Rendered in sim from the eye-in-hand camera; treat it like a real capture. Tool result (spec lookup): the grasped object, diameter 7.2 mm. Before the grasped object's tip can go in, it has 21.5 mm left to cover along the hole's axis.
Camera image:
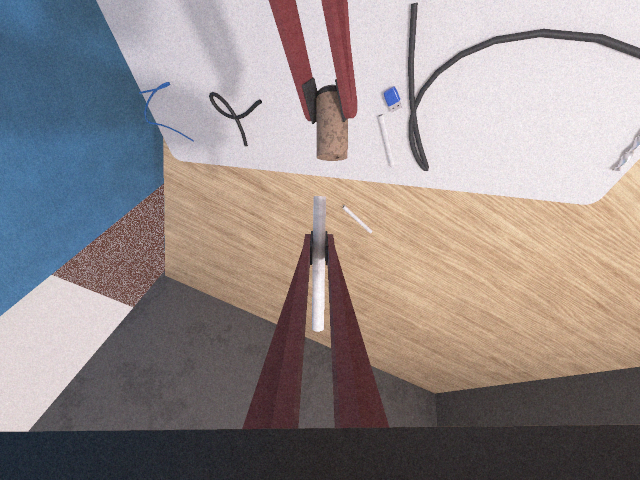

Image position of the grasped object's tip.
(319, 196)

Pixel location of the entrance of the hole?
(332, 157)

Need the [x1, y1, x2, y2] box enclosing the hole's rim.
[324, 156, 339, 159]

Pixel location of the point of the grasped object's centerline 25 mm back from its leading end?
(319, 240)

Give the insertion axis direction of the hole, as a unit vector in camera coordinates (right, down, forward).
[0.01, -0.99, -0.10]

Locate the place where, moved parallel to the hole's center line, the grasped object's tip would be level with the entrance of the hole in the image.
(319, 157)

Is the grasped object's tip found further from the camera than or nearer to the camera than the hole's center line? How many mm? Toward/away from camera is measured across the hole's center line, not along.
Unclear from this view: somewhere between 5.0 mm nearer and 6.0 mm further. A closer look or another angle would help.

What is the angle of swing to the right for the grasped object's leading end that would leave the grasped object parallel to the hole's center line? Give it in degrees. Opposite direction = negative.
-1
